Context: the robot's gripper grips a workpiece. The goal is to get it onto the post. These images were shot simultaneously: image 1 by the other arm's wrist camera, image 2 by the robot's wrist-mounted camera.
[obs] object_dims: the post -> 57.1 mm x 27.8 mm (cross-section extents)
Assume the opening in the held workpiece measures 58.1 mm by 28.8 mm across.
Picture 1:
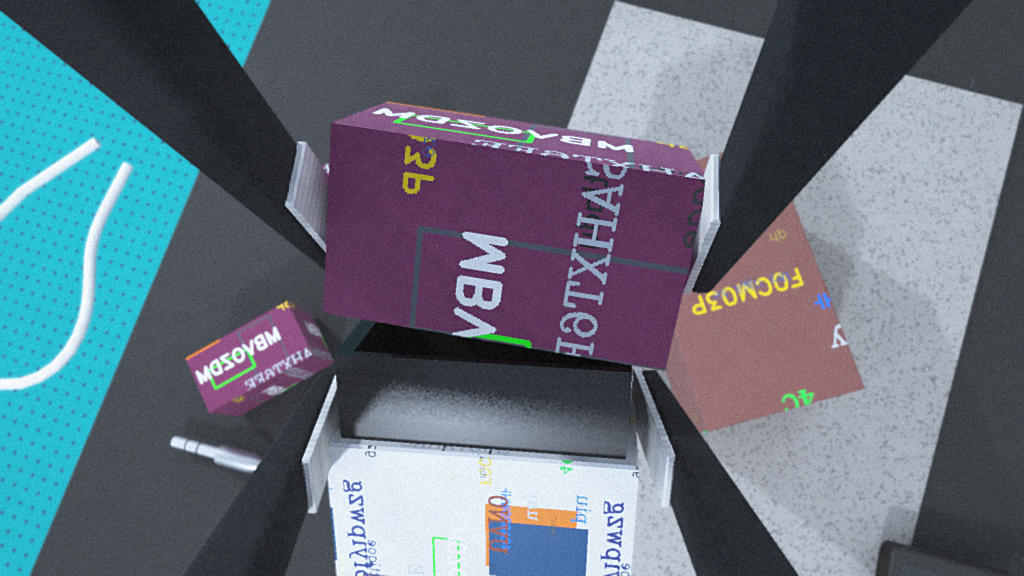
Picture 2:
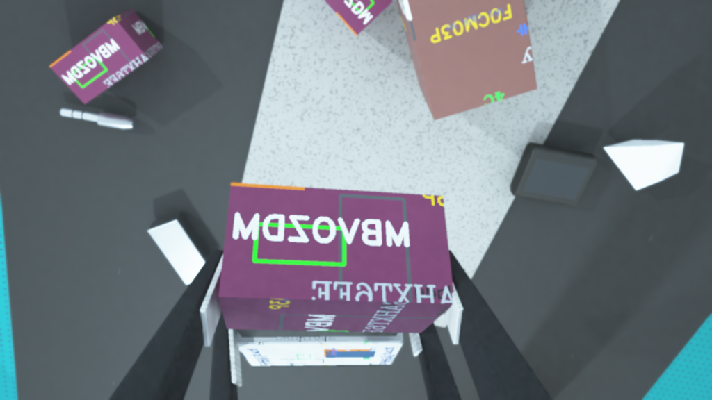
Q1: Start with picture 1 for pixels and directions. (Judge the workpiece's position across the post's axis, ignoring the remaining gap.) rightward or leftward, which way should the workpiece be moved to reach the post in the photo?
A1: leftward

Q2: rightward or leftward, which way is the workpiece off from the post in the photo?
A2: rightward

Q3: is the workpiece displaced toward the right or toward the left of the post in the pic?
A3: toward the right

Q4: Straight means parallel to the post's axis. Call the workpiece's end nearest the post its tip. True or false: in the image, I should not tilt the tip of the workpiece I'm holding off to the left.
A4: True

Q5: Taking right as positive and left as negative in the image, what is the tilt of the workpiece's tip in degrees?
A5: -7°

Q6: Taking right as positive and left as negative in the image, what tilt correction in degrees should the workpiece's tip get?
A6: 7°

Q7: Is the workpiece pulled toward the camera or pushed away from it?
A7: pulled
